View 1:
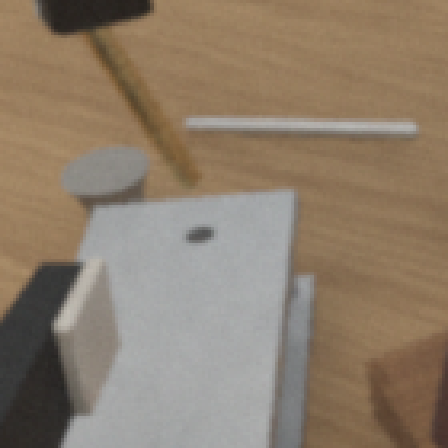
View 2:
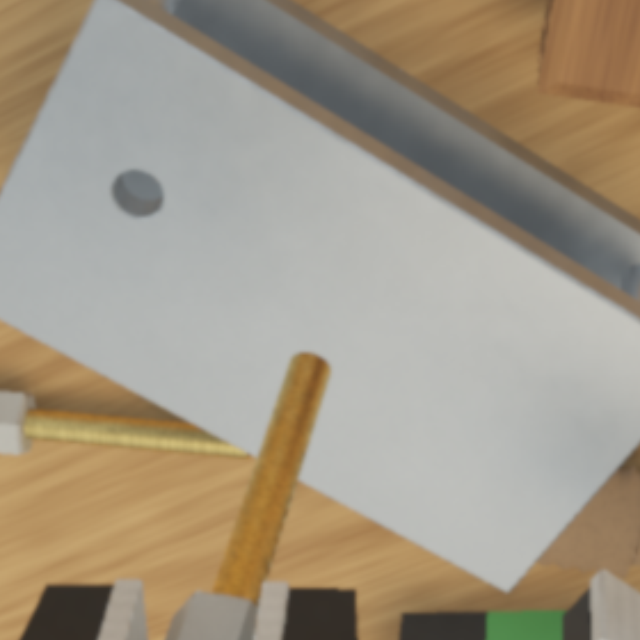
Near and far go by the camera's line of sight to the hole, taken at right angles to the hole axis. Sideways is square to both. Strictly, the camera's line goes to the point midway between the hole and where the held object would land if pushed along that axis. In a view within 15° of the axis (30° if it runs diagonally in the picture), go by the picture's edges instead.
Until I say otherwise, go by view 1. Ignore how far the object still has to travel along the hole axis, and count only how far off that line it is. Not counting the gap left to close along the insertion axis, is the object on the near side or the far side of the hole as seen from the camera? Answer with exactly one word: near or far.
near

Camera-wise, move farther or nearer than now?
Farther

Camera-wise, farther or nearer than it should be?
Nearer

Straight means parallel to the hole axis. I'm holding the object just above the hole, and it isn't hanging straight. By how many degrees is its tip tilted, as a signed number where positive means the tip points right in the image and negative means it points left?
16°

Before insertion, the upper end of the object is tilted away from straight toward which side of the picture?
Left

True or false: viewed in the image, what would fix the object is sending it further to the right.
False

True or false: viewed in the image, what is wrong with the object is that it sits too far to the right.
True

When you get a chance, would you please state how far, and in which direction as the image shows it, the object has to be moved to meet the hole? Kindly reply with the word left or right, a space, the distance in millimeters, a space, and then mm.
left 1 mm
